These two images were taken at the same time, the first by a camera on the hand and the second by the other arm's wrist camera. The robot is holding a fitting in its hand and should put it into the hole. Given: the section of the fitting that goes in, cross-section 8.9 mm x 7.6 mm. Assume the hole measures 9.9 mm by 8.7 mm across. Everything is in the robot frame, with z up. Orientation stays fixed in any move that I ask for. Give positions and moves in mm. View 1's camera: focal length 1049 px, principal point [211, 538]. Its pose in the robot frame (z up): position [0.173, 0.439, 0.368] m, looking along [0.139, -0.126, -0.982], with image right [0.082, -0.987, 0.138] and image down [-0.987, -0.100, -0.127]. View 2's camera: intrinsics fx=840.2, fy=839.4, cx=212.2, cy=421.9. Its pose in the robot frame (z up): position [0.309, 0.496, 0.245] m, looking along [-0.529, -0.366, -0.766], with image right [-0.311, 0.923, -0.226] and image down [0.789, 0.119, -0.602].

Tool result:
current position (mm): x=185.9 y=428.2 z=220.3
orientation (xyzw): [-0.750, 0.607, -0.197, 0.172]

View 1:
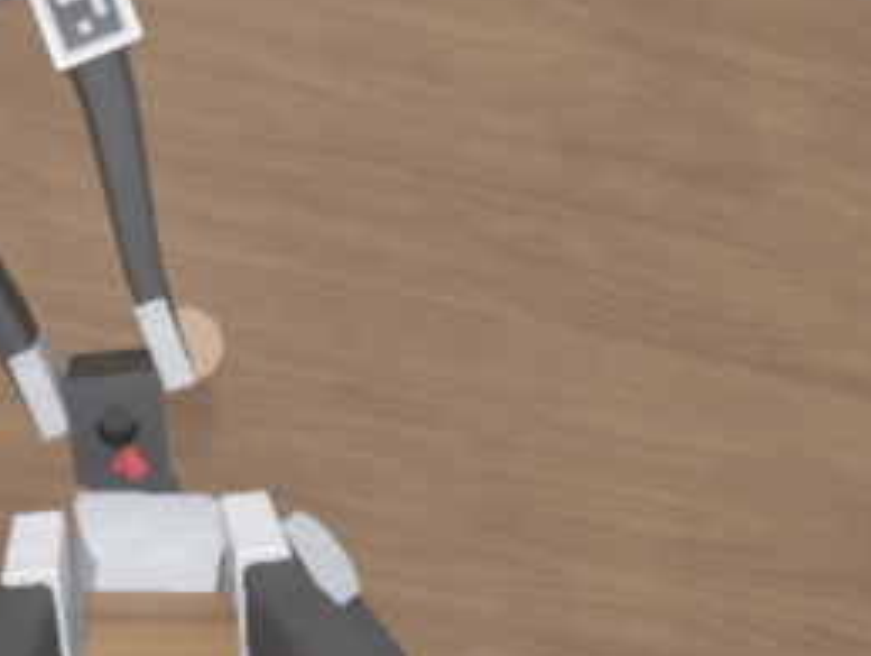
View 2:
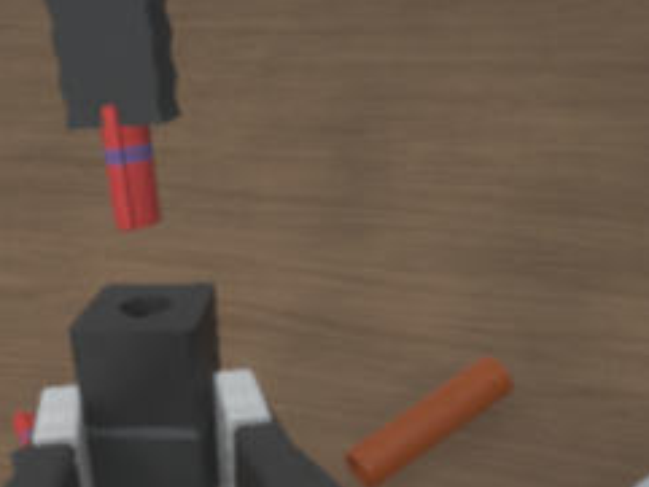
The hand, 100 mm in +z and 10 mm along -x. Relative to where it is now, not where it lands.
x=-10.0 y=0.0 z=100.0
